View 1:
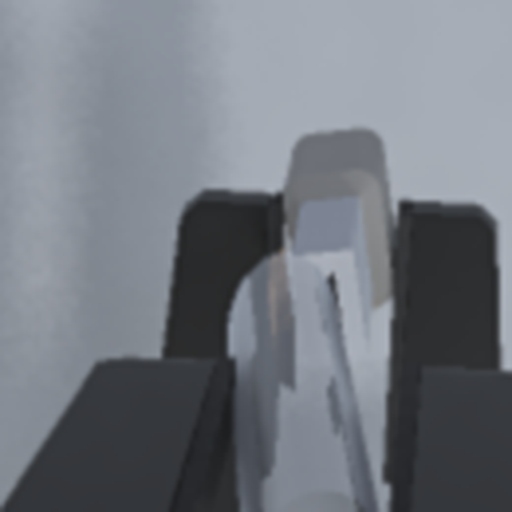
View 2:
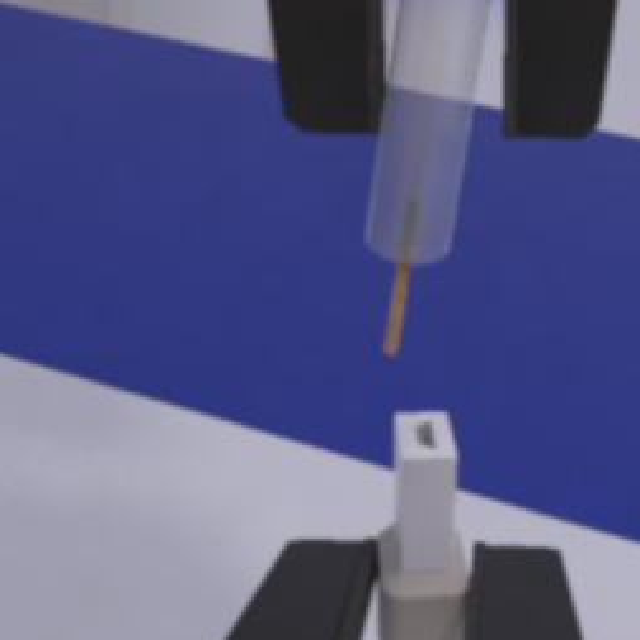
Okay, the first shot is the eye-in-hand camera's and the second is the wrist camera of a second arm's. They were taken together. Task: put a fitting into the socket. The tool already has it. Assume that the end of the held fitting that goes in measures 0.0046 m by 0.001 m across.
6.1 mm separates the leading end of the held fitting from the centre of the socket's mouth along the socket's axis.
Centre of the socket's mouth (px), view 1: [329, 308]
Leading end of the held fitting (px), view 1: [276, 280]
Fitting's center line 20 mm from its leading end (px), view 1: [294, 412]
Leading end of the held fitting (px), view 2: [391, 346]
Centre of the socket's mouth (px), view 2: [425, 434]
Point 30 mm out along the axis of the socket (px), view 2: [432, 82]
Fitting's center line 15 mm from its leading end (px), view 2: [417, 180]
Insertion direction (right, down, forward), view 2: [-0.05, 0.92, 0.38]
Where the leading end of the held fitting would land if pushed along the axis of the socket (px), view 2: [390, 409]
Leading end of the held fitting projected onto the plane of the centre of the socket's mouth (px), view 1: [283, 246]

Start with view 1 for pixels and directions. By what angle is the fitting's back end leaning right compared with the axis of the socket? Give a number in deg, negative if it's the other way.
7

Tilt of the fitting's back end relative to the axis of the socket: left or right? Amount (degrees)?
7 degrees right

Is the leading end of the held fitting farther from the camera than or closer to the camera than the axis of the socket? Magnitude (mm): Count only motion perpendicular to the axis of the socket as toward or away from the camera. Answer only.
4 mm closer

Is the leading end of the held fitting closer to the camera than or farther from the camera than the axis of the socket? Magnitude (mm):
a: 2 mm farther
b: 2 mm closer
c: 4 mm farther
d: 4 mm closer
d

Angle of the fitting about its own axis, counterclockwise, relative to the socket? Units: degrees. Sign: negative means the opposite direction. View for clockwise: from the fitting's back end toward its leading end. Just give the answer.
-9

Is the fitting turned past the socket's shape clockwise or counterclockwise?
clockwise

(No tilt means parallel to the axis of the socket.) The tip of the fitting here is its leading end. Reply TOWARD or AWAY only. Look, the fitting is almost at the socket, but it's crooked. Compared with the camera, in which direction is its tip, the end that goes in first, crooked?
AWAY

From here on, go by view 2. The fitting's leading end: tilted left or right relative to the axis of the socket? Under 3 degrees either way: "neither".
Left

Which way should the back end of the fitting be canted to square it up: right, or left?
It should be canted left.
